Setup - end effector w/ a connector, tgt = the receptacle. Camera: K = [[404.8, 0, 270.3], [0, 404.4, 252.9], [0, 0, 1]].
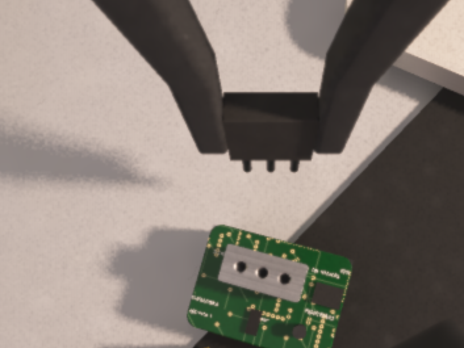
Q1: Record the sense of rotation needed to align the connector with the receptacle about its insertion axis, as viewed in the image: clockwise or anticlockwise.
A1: clockwise

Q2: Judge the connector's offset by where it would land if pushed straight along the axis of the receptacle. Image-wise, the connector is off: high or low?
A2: High

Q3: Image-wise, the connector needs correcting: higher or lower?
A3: Lower

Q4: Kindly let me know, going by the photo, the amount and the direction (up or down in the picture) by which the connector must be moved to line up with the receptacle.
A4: Down, 36 mm

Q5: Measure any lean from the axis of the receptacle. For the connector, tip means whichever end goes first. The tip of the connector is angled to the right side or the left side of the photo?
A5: It is angled to the left side.

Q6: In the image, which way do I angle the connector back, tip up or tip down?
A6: Tip up

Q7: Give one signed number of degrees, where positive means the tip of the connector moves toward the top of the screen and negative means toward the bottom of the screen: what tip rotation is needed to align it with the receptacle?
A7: 11

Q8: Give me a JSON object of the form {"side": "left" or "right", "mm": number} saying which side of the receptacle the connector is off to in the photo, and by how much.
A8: {"side": "right", "mm": 3}

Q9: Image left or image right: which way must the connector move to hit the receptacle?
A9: Image left
